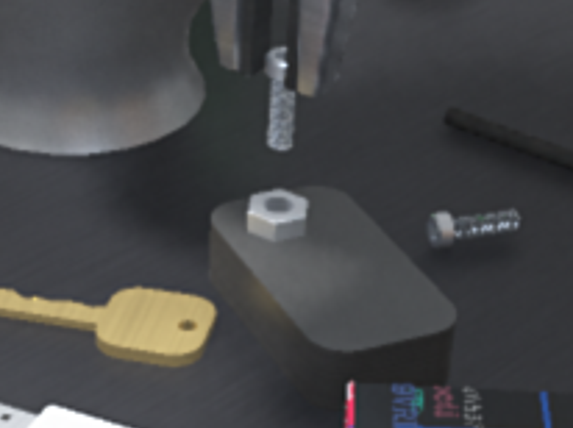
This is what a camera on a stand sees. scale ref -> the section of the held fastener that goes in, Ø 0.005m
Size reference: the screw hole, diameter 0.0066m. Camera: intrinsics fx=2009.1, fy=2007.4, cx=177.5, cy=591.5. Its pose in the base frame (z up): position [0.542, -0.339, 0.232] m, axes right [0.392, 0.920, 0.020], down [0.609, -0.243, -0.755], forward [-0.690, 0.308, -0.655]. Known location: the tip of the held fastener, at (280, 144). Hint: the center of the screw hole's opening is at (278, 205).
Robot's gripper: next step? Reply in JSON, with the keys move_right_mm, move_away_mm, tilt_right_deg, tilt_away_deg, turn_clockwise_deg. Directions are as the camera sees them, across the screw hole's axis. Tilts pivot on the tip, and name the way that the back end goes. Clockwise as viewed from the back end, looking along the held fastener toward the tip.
{"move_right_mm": 0.3, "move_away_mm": 0.7, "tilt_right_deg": 0, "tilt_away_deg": 0, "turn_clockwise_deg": 0}
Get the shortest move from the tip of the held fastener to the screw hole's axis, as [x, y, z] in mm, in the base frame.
[-0.4, 0.6, 0.0]
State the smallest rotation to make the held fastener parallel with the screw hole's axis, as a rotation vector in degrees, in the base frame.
[0, 0, 0]
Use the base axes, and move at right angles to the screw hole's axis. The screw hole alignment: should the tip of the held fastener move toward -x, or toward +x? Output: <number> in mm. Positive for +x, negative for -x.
0
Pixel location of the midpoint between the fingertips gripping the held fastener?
(276, 77)
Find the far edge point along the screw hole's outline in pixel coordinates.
(278, 197)
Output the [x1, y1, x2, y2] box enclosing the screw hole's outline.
[262, 197, 293, 213]
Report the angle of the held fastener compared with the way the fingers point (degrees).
0°
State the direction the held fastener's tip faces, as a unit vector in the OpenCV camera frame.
[-0.02, 0.75, 0.66]
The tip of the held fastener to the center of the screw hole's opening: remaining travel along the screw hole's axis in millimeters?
14 mm
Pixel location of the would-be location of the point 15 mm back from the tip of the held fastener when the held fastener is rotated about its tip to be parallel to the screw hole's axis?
(284, 76)
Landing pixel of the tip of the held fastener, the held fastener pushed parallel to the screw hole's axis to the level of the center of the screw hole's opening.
(276, 206)
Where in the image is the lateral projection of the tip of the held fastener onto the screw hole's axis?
(281, 142)
